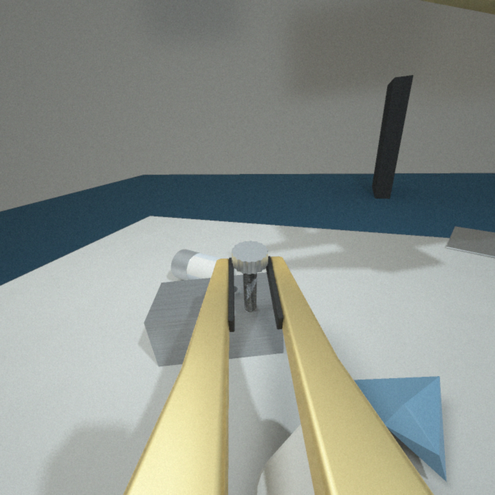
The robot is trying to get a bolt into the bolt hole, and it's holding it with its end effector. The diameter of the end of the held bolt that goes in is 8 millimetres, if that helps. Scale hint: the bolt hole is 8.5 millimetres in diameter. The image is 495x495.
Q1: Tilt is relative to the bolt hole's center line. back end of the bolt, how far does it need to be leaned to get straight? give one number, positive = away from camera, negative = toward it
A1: +9.3°
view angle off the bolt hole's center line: 54.7°
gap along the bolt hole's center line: 2.5 mm
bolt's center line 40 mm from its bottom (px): x=249, y=256
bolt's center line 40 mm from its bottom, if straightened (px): x=245, y=250
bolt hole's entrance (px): x=231, y=289
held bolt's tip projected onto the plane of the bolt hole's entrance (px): x=250, y=311
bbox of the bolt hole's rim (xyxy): [226, 286, 237, 293]

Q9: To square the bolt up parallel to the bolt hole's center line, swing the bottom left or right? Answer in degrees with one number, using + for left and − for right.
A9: -2.6

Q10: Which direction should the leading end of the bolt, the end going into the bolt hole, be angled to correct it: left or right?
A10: right
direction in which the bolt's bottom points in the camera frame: [0.01, 0.82, 0.57]

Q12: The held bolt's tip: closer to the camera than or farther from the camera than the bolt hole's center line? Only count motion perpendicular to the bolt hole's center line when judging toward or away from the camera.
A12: closer
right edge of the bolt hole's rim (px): x=237, y=288

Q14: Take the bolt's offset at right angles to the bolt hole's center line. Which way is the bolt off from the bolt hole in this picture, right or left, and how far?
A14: Right, 10.8 mm
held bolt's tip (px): x=250, y=307
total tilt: 9.6°
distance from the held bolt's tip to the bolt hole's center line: 27.3 mm
